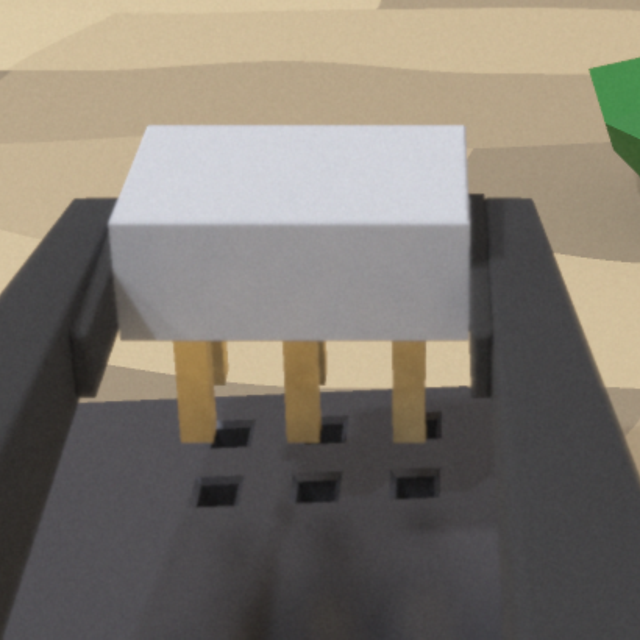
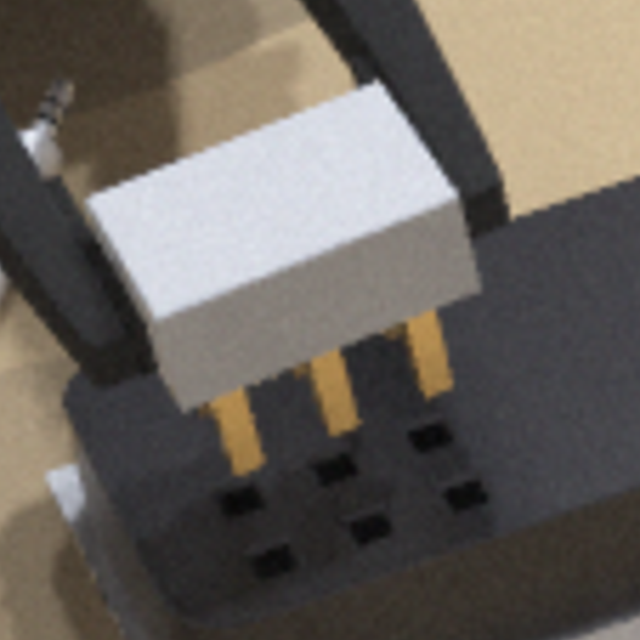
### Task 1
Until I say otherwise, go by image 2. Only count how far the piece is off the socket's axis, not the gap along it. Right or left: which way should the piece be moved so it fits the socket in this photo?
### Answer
right
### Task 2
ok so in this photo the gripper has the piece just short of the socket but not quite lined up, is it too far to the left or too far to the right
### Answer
too far to the left
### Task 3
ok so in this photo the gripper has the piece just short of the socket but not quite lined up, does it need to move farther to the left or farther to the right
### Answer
farther to the right
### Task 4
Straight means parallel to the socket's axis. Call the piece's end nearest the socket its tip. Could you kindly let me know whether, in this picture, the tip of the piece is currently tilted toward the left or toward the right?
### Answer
The tip is tilted toward the right.
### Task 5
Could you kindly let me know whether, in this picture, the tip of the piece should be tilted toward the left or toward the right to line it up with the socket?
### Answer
The tip should be tilted toward the left.
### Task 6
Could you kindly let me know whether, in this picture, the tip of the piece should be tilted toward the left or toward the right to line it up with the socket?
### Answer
The tip should be tilted toward the left.
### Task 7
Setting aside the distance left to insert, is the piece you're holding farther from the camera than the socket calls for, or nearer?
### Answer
Farther
